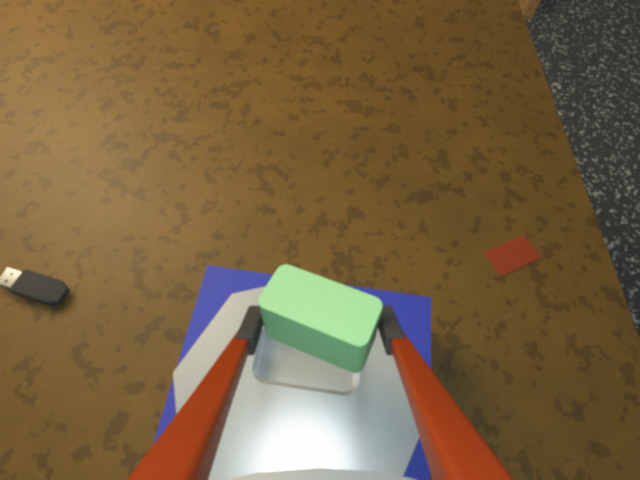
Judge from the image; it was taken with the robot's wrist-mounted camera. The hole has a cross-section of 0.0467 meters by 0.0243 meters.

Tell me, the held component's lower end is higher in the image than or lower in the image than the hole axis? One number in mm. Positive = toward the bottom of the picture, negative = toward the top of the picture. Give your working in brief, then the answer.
Bottom at [320, 332], hole at [307, 358]
Gap along the axis ≈ 29.4 mm
Pushed straight in, it lands at [317, 350]
Its miss has a component of 8.7 px toward the top of the picture
Scale that way ≈ 2.1 px/mm
Offset = 8.7 / 2.1 = 4.1 mm
So: -4.1
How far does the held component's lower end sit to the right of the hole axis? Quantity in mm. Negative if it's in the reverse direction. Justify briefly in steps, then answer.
Bottom at [320, 332], hole at [307, 358]
Gap along the axis ≈ 29.4 mm
Pushed straight in, it lands at [317, 350]
Its miss has a component of 9.9 px right
Scale that way ≈ 2.08 px/mm
Offset = 9.9 / 2.08 = 4.8 mm
So: 4.8
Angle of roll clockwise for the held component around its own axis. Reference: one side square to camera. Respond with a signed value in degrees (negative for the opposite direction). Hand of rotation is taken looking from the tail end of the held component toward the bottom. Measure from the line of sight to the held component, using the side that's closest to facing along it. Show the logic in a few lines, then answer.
Across its bottom, its midline runs from [273, 313] to [369, 352]
Square to the camera, that would run from [267, 332] to [372, 332]
So it's rolled about 24° clockwise
So: 24
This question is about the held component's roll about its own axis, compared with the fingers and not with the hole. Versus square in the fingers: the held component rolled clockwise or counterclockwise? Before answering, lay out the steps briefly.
Across its bottom, its midline runs from [273, 313] to [369, 352]
Square in the fingers, that would run from [267, 332] to [372, 332]
So it's rolled about 24° clockwise
So: clockwise
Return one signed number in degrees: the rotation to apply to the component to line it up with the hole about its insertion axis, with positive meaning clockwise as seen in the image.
-16
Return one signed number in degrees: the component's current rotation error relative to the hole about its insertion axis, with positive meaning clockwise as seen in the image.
16
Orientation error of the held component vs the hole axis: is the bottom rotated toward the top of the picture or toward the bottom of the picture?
down
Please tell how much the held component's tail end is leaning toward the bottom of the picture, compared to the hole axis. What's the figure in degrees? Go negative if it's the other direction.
-11
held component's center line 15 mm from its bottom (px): [320, 314]
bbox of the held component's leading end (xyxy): [261, 294, 378, 376]
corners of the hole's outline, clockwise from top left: [264, 327], [358, 340], [353, 392], [254, 377]
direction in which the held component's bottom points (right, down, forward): [0.00, 0.64, 0.77]
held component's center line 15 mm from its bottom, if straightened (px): [321, 321]
